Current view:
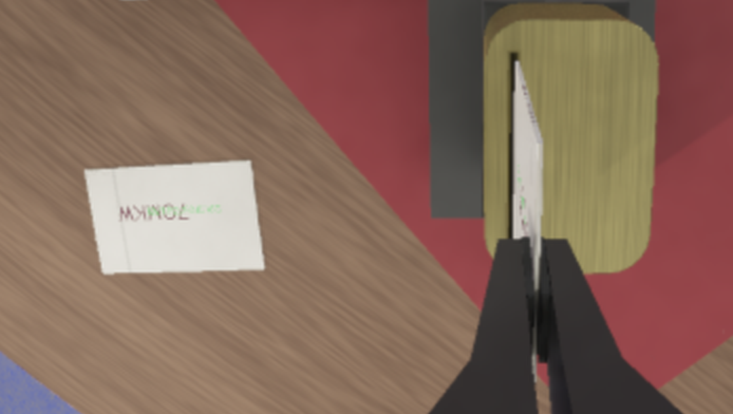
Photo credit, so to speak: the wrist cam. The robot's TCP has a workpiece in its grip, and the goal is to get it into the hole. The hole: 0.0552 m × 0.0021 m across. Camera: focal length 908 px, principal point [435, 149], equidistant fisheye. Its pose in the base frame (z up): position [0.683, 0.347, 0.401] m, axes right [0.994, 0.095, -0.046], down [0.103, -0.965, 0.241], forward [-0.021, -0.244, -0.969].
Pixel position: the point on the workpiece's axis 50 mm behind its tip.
[525, 231]

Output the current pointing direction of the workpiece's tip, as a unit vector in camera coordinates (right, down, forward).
[0.05, -0.24, 0.97]

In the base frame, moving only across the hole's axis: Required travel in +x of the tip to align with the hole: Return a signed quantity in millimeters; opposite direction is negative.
0.0

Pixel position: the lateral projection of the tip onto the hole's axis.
[515, 168]

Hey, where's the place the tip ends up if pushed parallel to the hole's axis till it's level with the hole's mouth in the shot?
[513, 151]

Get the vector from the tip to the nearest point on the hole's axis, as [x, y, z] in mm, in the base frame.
[0.0, -0.6, 0.0]

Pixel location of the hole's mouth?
[513, 153]

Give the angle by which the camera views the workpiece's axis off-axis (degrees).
15°

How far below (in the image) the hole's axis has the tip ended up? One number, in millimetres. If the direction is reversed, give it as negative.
-0.6

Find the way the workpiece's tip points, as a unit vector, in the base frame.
[0.00, 0.00, -1.00]

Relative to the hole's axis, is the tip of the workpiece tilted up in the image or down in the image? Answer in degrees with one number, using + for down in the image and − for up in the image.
0

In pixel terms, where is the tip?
[515, 166]

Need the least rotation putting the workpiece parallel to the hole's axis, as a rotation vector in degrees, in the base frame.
[0, 0, 0]

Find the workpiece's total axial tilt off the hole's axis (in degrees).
0°
